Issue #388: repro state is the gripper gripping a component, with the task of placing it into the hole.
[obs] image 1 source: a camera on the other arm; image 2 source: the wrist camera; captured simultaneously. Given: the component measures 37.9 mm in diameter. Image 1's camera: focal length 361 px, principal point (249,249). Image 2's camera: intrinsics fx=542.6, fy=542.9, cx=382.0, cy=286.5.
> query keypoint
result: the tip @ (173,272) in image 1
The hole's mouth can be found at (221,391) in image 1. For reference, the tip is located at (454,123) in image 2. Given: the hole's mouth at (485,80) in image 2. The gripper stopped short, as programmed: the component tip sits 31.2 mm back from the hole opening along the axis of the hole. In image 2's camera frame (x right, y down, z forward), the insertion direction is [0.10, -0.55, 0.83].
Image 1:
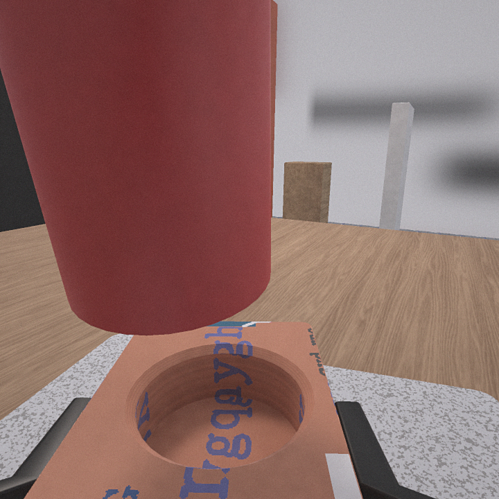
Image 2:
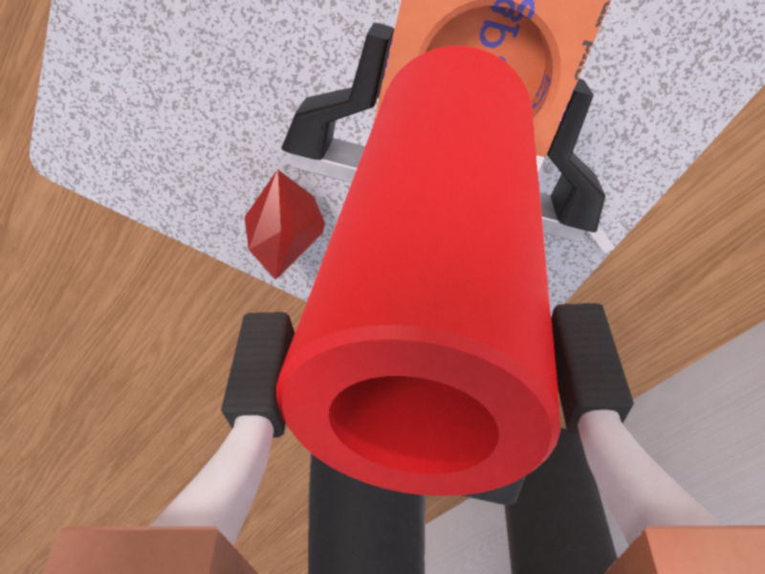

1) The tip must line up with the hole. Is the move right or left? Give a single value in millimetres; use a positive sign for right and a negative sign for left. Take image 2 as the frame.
9
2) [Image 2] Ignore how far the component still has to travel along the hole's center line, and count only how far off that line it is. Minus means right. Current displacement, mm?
9 mm
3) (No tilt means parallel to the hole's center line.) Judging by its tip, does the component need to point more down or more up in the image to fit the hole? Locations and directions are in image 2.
down
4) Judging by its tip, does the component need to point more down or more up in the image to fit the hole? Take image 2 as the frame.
down
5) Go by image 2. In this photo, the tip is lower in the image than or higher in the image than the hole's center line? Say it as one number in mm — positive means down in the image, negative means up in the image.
4
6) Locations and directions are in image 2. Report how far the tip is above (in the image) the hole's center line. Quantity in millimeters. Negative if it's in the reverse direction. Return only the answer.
-4
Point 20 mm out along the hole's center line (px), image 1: (219,312)
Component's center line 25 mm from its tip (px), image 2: (447,175)
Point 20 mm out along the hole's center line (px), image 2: (490,97)
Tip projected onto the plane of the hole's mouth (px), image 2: (453,92)
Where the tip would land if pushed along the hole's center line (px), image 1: (182,407)
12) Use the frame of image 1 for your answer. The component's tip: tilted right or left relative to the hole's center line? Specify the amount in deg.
3 degrees right
